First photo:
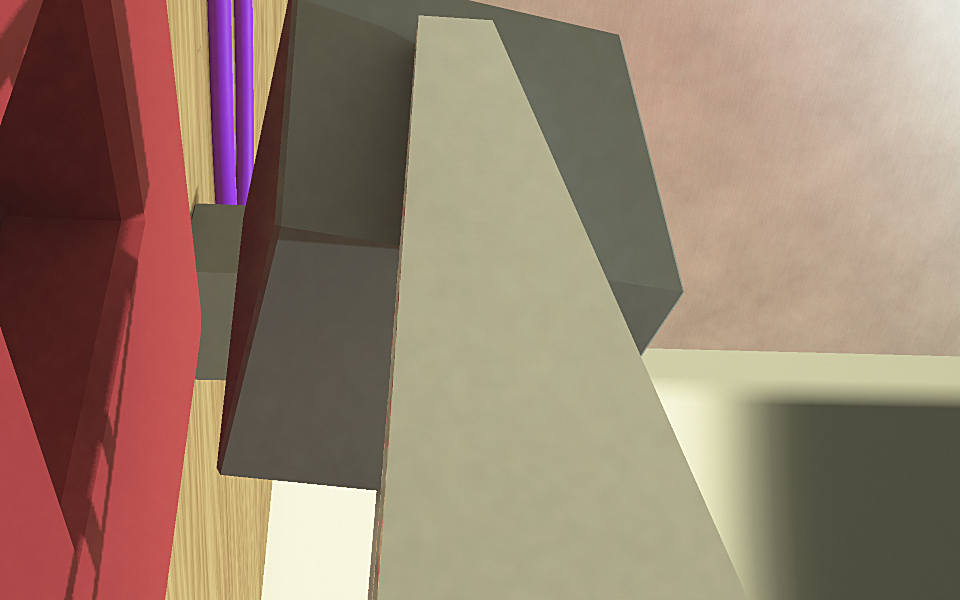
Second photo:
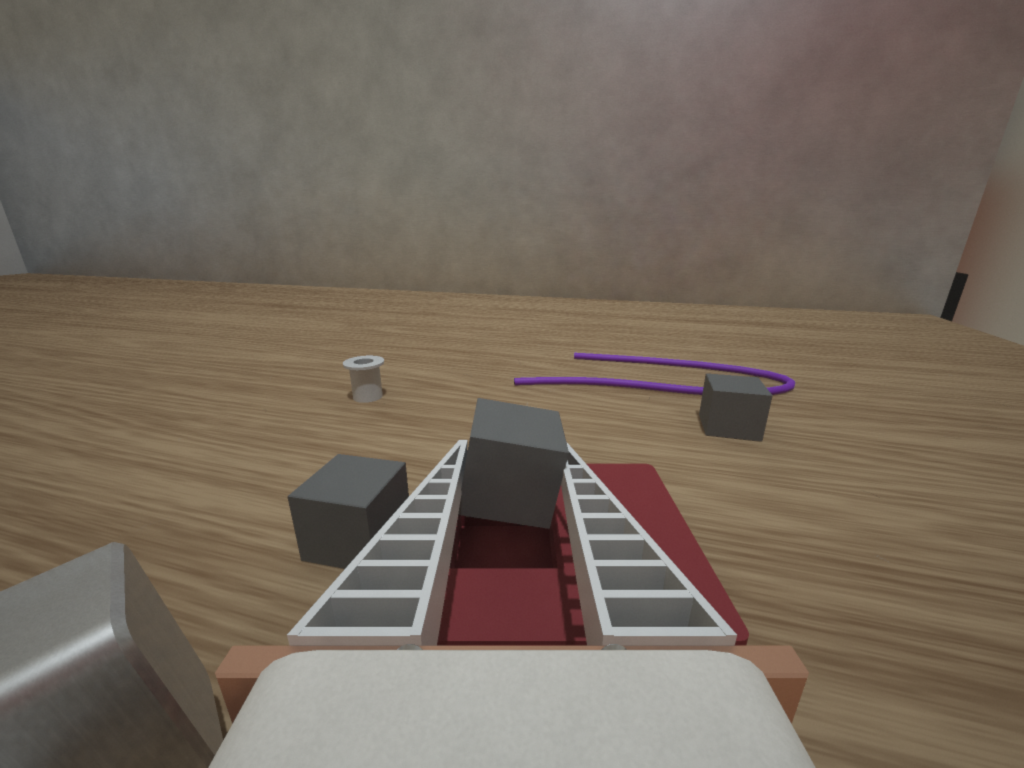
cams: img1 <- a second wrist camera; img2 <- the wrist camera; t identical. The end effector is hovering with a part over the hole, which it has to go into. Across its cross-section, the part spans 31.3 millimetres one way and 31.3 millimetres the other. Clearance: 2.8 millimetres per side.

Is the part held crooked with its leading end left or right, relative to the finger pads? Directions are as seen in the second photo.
Left
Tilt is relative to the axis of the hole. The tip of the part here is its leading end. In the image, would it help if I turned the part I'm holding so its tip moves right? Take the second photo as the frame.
Yes
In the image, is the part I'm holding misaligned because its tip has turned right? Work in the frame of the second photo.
No
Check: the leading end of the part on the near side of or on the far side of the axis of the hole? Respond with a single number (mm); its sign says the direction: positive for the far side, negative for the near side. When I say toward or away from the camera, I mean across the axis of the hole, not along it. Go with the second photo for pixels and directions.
+1
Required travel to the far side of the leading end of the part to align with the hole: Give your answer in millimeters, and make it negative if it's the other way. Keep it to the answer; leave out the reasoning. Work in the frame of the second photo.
-1
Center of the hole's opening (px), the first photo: (84, 222)
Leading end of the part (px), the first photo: (255, 220)
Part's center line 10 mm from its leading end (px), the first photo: (370, 239)
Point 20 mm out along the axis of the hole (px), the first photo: (328, 231)
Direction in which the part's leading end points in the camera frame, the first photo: [-0.95, -0.15, -0.27]
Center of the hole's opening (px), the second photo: (504, 528)
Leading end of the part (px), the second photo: (504, 495)
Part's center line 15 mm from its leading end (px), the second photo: (511, 459)
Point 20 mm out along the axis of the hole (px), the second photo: (503, 482)
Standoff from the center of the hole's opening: 14 mm
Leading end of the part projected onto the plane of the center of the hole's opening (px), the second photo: (504, 526)
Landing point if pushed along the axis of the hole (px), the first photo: (86, 213)
